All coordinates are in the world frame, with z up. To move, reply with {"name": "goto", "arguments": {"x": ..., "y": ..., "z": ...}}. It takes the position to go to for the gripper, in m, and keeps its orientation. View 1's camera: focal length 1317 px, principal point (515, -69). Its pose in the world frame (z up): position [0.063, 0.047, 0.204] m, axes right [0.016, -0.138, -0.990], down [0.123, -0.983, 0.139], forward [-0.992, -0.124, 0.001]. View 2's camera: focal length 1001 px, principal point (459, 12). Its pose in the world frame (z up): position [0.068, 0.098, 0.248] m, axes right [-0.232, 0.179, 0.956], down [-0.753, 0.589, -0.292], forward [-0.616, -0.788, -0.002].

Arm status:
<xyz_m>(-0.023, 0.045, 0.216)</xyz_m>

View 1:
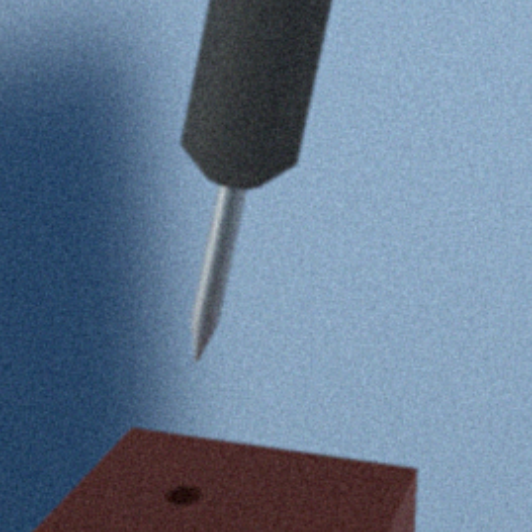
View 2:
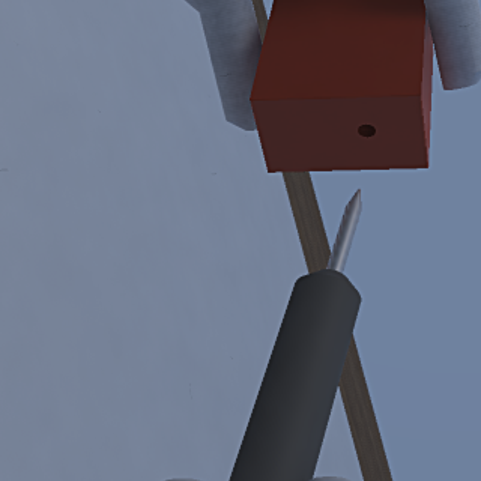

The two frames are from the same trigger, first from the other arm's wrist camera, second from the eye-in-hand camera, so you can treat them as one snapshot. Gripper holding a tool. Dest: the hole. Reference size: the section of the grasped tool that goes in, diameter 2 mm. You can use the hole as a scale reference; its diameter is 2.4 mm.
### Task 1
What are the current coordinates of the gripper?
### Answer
(-0.023, 0.045, 0.216)
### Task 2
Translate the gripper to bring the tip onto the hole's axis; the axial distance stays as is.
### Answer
{"name": "goto", "arguments": {"x": -0.022, "y": 0.045, "z": 0.216}}
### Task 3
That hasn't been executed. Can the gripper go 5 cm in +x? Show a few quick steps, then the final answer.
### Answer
Now at (-0.023, 0.045, 0.216)
Move by (0.050, 0.000, 0.000)
x: -0.023 + 0.050 = 0.027
y: 0.045 + 0.000 = 0.045
z: 0.216 + 0.000 = 0.216
Answer: {"name": "goto", "arguments": {"x": 0.027, "y": 0.045, "z": 0.216}}
